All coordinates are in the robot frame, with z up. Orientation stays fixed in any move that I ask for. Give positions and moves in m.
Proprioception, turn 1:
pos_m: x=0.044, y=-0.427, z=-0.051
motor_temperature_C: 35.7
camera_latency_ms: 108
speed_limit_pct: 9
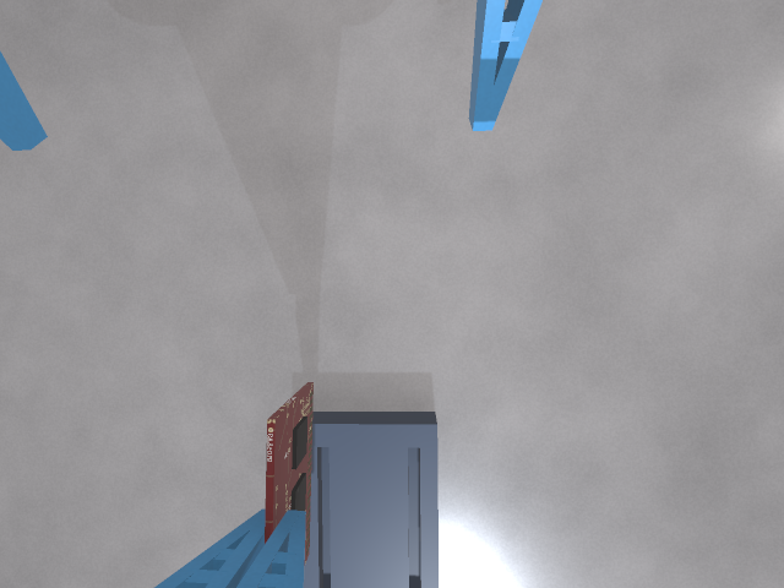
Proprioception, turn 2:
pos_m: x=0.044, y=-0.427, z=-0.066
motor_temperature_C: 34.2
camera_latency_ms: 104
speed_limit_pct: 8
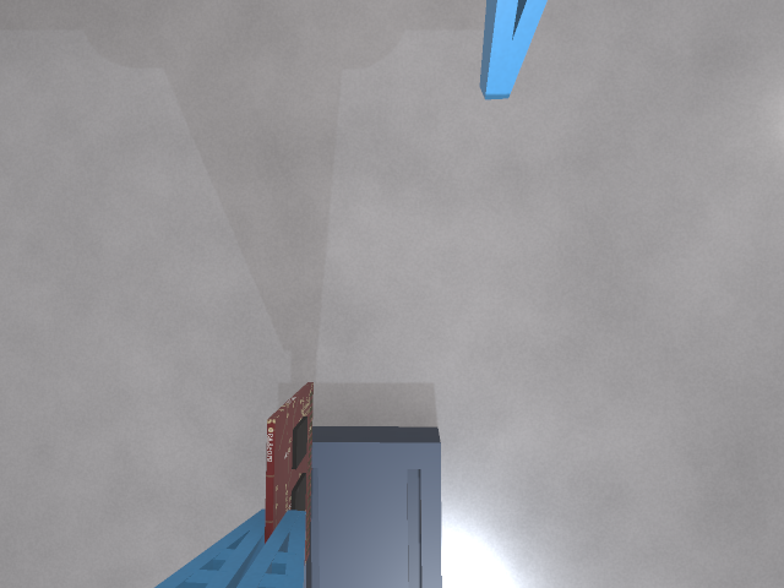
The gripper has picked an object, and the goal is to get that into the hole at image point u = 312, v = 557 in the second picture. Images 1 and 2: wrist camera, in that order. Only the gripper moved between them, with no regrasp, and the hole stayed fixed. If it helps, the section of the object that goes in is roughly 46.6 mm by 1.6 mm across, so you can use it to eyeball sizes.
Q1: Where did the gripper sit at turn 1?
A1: x=0.044, y=-0.427, z=-0.051
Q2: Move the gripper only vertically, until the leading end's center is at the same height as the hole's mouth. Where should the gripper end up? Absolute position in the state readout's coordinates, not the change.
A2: x=0.044, y=-0.427, z=-0.066
